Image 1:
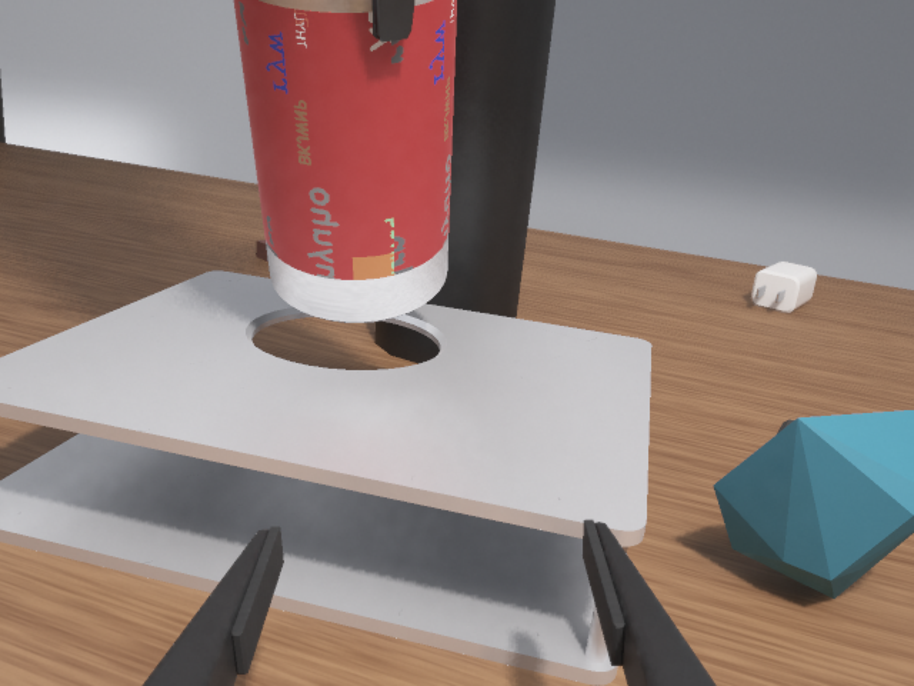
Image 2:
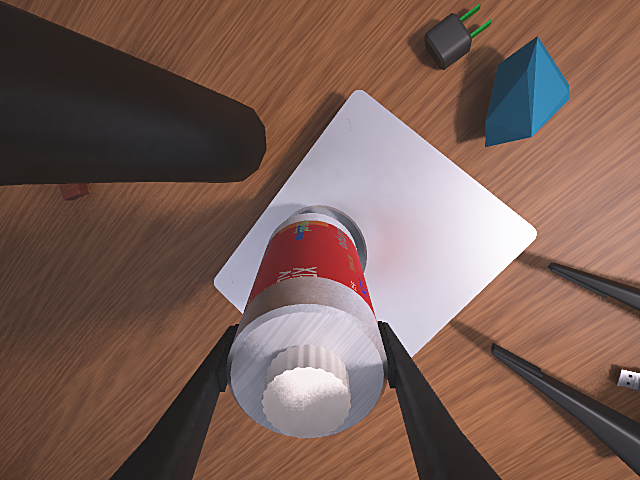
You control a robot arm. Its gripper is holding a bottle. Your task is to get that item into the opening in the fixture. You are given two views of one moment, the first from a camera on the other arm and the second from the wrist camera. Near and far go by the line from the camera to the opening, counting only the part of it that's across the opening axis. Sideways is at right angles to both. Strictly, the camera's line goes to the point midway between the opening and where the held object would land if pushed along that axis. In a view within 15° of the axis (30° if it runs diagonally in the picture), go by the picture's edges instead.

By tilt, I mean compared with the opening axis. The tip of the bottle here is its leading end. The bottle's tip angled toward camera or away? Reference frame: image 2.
away

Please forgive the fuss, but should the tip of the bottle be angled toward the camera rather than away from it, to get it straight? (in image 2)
Yes

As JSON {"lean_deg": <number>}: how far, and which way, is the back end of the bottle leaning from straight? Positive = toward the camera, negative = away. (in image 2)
{"lean_deg": 10}

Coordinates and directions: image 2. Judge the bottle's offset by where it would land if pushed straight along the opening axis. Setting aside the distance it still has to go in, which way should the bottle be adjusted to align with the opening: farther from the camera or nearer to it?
Farther

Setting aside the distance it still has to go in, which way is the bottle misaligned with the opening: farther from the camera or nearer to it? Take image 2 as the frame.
Nearer

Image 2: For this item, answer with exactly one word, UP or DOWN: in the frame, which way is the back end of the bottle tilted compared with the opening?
DOWN

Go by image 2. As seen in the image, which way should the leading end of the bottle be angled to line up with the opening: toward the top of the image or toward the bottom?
bottom

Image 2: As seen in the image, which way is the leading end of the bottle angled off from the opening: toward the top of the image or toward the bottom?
top

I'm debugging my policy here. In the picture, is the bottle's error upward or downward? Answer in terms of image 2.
Upward
